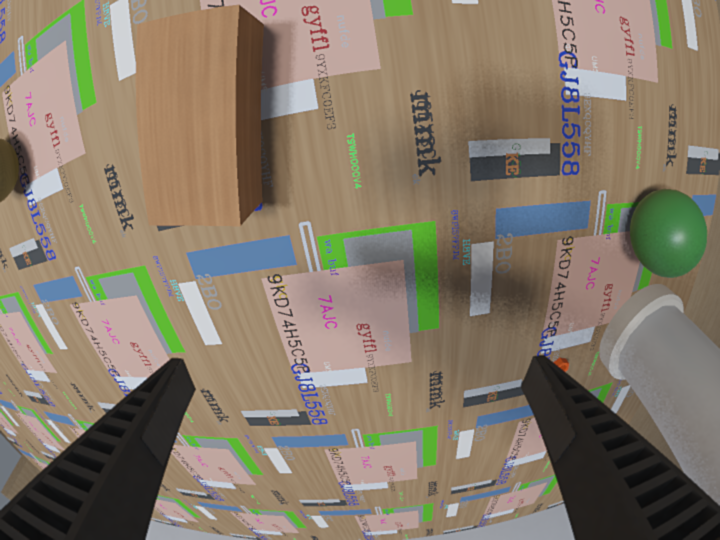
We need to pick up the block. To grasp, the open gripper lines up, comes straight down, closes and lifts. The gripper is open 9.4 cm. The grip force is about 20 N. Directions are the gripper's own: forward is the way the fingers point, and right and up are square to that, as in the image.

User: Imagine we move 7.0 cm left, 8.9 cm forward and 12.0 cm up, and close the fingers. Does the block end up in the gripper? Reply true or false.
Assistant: false

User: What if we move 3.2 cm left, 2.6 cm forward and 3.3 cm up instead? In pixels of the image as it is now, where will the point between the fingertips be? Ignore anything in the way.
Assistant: [244, 227]

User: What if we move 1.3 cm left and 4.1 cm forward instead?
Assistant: [320, 298]

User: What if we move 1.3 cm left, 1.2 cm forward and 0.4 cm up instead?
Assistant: [311, 341]
